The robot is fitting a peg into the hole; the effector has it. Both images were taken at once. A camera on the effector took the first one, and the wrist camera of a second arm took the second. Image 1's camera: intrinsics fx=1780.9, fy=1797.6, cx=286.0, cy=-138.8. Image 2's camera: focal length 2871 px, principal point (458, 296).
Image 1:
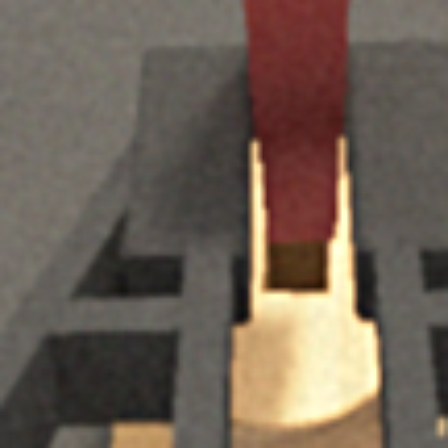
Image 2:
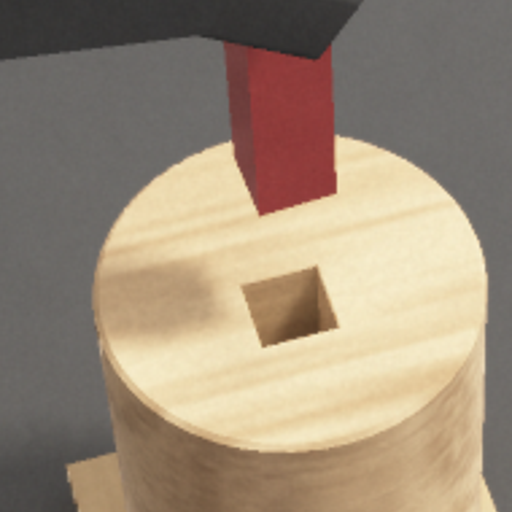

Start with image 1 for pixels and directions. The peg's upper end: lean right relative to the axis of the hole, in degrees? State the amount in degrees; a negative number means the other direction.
0
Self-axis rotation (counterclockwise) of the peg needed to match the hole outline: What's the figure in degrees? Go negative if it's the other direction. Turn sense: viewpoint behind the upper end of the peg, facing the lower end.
-3
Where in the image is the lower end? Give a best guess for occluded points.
(301, 206)
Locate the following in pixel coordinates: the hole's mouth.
(296, 259)
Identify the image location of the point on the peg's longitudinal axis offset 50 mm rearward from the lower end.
(297, 25)
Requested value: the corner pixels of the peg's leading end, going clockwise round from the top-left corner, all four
(264, 171), (336, 170), (338, 241), (265, 242)
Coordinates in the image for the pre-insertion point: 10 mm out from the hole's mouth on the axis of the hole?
(296, 236)
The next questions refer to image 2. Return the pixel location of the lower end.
(285, 176)
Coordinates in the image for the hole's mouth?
(289, 305)
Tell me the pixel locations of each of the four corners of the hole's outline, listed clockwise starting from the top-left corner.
(240, 284), (316, 265), (338, 327), (261, 347)
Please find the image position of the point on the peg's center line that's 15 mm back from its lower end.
(278, 69)
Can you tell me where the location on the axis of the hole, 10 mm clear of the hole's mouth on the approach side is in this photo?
(285, 244)
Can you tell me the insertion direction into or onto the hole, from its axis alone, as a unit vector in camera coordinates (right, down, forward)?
[-0.01, 0.58, 0.81]
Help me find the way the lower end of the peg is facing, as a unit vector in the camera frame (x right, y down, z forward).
[-0.01, 0.58, 0.81]
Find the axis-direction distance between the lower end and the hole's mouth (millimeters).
20.7 mm
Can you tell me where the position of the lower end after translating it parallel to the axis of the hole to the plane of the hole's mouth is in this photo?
(294, 309)
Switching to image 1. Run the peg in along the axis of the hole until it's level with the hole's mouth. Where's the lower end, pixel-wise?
(301, 256)
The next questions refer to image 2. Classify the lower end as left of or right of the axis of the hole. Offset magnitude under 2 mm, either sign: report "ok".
ok
